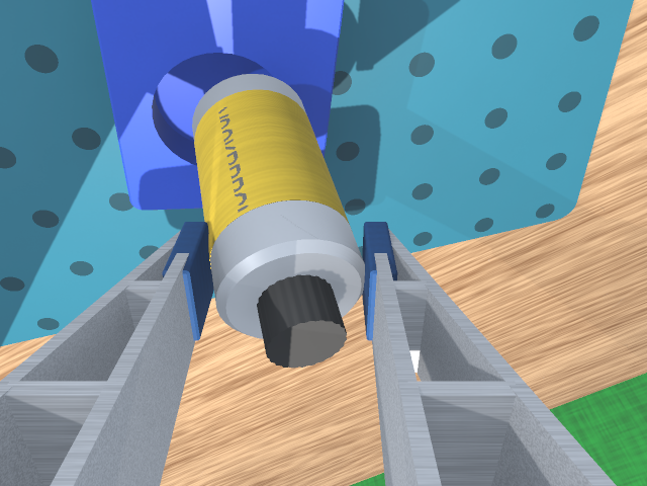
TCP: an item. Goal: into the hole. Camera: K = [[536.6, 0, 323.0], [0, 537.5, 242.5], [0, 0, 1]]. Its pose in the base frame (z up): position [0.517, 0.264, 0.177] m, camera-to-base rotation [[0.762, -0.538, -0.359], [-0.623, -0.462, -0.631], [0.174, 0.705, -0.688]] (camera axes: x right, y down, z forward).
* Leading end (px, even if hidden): (249, 122)
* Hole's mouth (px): (221, 116)
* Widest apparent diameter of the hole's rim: 135 px
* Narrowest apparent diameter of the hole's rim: 116 px
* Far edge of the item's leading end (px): (252, 161)
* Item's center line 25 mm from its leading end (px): (262, 173)
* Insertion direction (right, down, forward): [-0.17, -0.70, 0.69]
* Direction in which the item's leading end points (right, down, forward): [-0.24, -0.72, 0.66]
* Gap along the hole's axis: 8.3 mm
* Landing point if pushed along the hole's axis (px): (247, 107)

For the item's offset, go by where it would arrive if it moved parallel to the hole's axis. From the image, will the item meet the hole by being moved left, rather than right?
Yes

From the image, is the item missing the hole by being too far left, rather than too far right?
No

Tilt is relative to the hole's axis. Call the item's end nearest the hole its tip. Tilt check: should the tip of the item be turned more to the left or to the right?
right

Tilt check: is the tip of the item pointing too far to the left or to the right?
left

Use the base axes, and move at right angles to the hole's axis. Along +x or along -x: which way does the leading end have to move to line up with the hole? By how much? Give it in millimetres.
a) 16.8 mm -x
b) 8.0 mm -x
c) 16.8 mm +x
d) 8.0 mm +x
b

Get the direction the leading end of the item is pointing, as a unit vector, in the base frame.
[-0.03, 0.07, -1.00]

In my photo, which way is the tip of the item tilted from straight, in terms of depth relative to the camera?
Toward the camera

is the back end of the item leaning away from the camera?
yes

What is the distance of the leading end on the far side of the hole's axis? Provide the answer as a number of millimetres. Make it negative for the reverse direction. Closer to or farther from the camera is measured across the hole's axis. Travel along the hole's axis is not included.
-2.4
